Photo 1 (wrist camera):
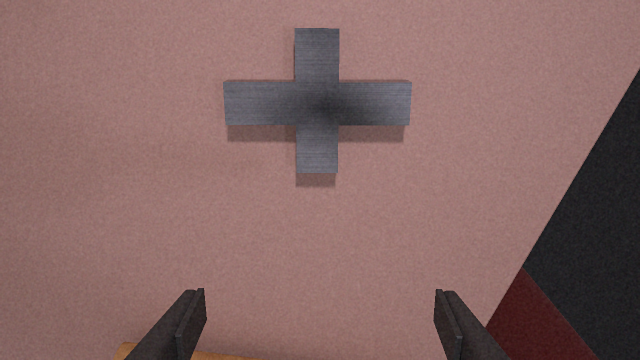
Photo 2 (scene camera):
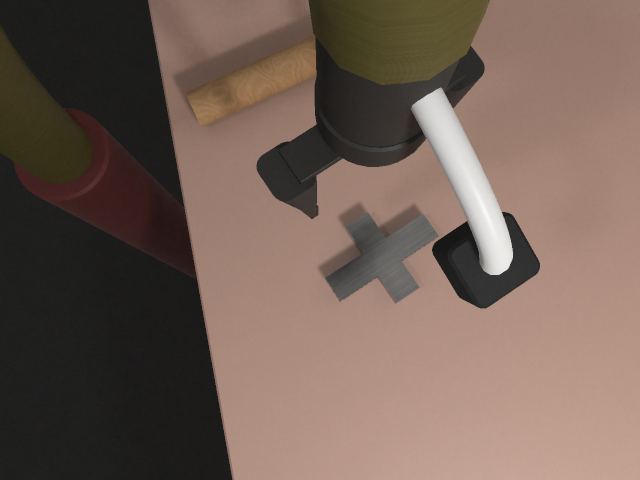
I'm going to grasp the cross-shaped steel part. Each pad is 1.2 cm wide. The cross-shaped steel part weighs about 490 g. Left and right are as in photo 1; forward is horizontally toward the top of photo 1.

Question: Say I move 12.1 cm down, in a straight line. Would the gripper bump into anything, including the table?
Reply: No

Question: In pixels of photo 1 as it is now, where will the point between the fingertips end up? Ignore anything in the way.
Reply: [322, 187]
